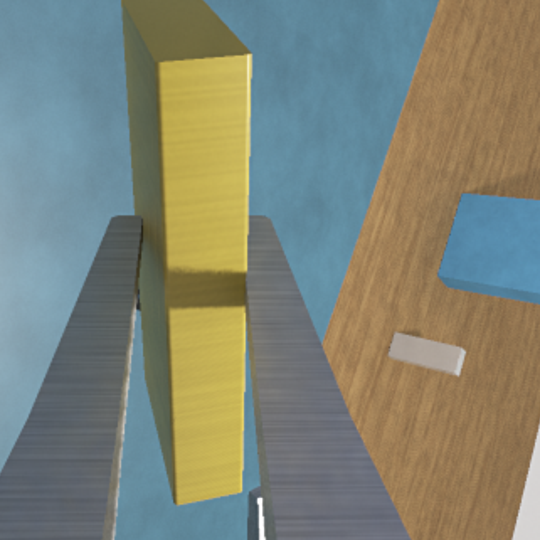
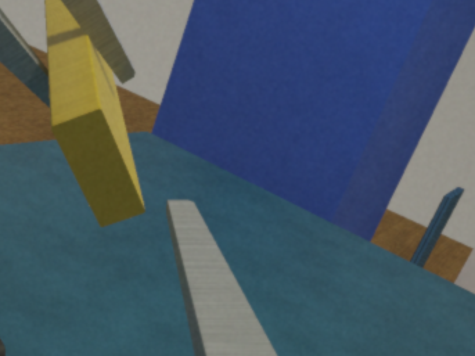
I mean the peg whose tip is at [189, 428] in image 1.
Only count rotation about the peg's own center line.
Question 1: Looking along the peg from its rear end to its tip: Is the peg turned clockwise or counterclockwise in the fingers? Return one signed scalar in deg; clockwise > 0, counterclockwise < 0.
-12
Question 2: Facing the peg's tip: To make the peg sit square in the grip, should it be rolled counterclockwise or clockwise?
Counterclockwise
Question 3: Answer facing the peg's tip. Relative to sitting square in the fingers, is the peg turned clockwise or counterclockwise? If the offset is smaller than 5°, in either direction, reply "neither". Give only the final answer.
Clockwise
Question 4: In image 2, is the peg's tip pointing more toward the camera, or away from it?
Toward
